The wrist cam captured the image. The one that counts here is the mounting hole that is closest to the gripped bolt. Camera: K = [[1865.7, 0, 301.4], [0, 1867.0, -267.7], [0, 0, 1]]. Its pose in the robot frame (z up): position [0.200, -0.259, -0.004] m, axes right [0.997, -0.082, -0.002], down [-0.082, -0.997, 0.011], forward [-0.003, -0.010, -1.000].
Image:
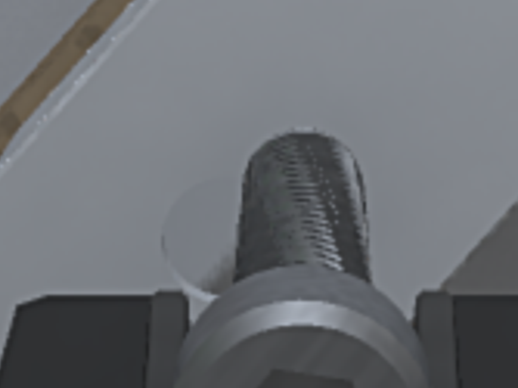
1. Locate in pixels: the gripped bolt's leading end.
x=303, y=184
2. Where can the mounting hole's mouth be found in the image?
x=224, y=240
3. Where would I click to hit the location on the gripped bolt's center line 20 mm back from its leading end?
x=302, y=294
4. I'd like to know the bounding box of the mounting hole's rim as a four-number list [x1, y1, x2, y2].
[161, 177, 288, 303]
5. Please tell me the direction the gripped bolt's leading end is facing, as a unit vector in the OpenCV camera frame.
[0.00, -0.06, 1.00]
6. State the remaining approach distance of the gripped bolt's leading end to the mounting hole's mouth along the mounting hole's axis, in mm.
0.3 mm
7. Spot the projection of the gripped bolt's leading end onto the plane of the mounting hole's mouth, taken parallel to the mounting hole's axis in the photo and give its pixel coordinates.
x=303, y=183
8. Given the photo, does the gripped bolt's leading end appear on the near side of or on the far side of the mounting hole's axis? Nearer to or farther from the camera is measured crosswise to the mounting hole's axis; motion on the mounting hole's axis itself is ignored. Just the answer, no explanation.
near side
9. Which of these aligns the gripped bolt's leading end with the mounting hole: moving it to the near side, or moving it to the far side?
far side
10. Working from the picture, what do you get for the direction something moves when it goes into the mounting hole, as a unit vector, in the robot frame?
[0.00, 0.00, -1.00]
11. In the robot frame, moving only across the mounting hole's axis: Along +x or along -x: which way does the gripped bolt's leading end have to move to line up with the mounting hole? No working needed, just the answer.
-x
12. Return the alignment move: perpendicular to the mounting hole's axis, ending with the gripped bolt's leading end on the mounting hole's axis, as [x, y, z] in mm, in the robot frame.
[-5.5, -3.4, 0.0]
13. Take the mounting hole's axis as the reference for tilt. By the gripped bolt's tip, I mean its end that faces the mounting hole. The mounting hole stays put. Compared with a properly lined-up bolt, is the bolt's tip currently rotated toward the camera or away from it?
The tip is rotated 3° toward the camera.
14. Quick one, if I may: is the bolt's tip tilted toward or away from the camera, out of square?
Toward
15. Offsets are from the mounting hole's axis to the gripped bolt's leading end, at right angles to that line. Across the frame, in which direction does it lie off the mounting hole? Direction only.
right
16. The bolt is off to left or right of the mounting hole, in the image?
Right
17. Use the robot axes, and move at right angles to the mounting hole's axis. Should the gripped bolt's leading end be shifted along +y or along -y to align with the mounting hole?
-y
